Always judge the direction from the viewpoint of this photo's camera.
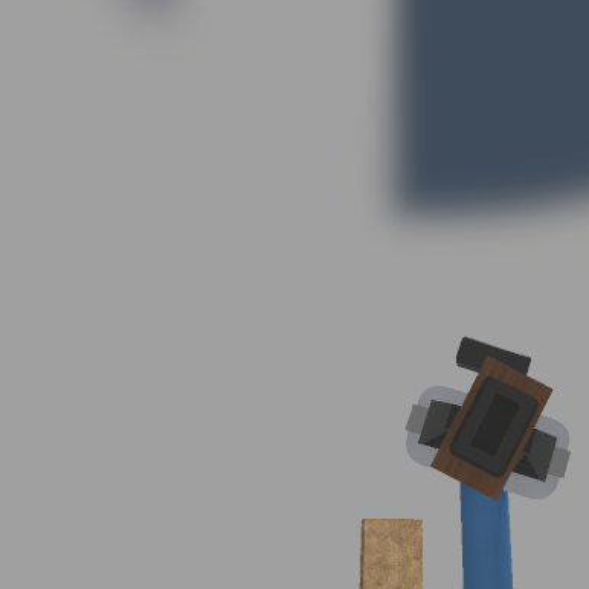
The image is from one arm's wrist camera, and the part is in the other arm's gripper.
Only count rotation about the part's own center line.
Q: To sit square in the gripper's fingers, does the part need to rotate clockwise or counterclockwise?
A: Counterclockwise
